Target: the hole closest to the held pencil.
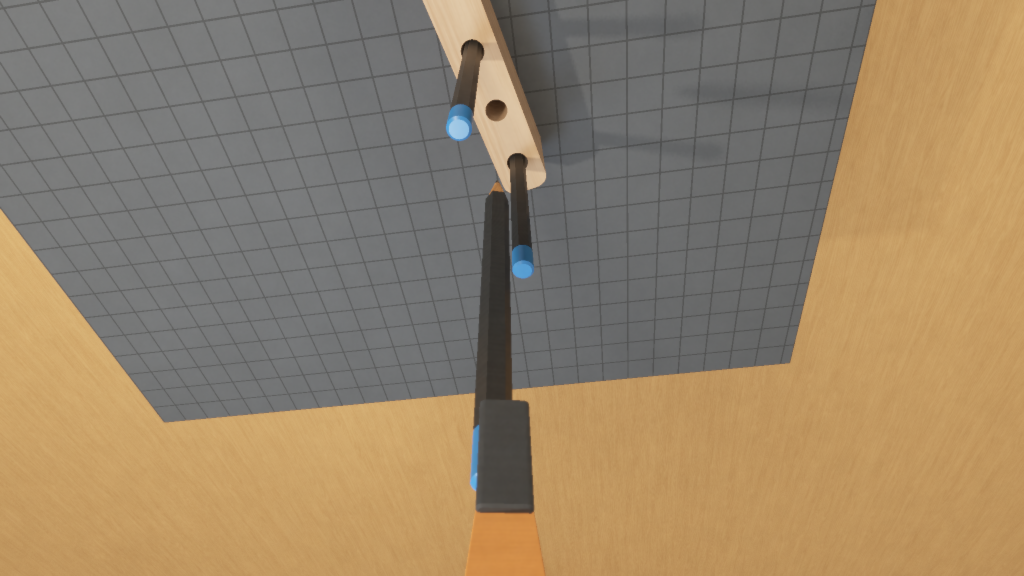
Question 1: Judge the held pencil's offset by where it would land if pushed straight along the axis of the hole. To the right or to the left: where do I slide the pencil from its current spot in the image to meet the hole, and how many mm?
To the left, 1.2 mm
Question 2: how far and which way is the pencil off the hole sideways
1.2 mm right
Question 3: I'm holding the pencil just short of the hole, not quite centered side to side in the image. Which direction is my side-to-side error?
Rightward.
